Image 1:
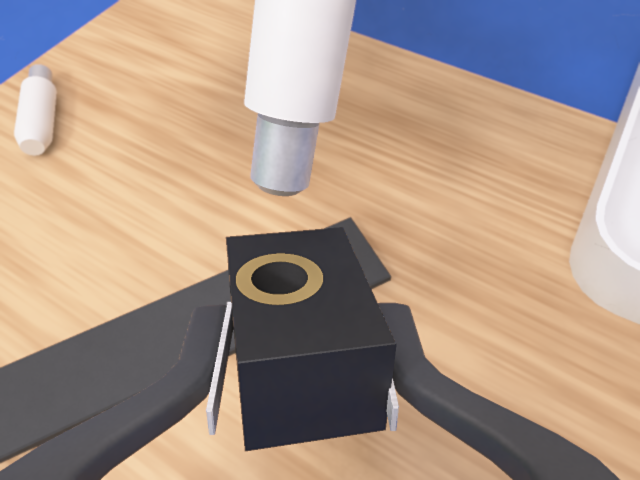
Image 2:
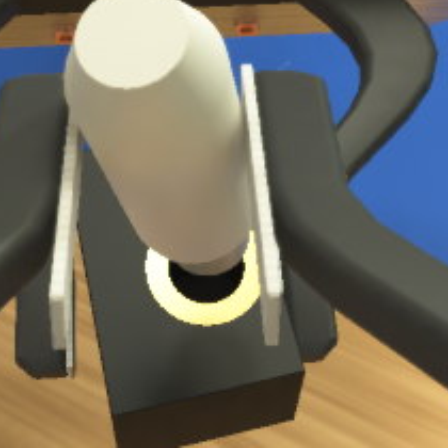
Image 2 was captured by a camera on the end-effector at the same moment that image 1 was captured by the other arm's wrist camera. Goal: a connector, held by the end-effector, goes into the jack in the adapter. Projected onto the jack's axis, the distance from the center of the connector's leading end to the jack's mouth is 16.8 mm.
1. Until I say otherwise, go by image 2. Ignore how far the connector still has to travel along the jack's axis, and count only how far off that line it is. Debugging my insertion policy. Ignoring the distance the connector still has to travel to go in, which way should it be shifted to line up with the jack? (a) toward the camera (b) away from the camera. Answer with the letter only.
b
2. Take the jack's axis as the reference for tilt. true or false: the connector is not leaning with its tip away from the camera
false
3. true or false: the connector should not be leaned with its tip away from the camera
true
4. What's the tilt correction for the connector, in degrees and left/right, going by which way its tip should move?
7.9° left
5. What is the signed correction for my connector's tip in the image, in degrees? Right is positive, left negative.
-7.9°
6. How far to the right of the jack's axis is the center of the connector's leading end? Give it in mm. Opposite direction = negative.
+0.3
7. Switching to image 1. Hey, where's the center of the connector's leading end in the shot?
[278, 188]
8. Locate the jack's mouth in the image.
[279, 277]
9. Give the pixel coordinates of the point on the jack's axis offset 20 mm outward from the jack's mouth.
[277, 180]
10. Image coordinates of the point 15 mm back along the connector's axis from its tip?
[290, 103]
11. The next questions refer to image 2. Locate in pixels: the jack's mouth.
[206, 265]
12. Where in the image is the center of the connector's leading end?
[209, 237]
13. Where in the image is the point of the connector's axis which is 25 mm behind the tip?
[180, 161]
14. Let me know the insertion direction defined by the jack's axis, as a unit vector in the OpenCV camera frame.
[-0.01, 0.62, 0.78]
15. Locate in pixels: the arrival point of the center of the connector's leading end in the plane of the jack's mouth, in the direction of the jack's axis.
[207, 290]
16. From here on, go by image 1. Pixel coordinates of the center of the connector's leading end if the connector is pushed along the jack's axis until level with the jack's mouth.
[280, 267]
